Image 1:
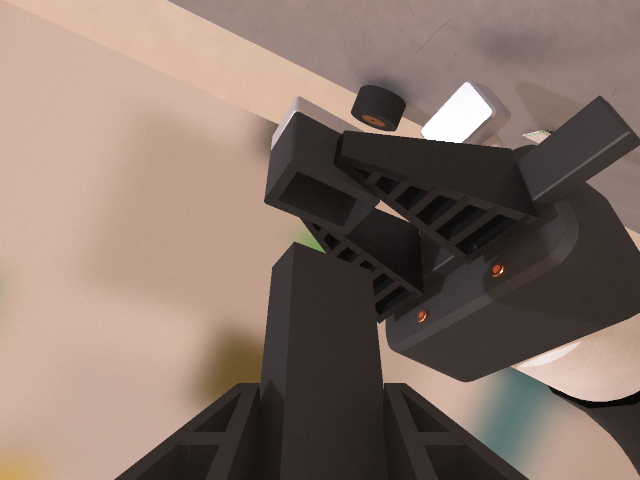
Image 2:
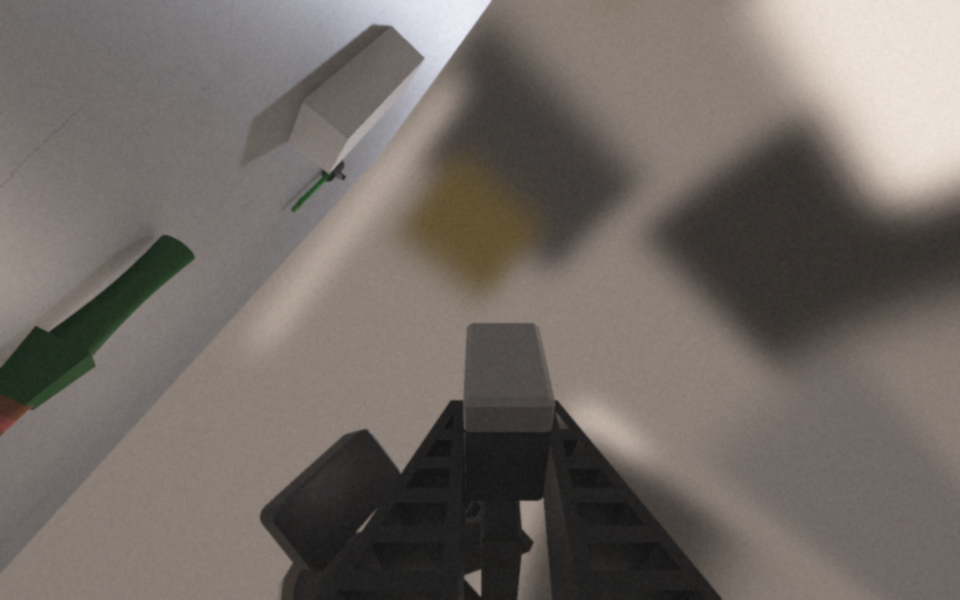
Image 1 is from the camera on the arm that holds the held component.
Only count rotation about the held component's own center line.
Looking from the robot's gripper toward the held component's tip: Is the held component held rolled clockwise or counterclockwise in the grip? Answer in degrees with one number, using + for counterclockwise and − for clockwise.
-31
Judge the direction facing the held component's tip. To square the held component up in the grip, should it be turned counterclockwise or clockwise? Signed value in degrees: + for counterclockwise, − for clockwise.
-31
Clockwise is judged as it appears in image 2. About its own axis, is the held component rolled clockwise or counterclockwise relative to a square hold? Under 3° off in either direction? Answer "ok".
Counterclockwise
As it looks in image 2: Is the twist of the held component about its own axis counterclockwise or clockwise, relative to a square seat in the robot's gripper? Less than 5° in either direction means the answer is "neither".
Counterclockwise
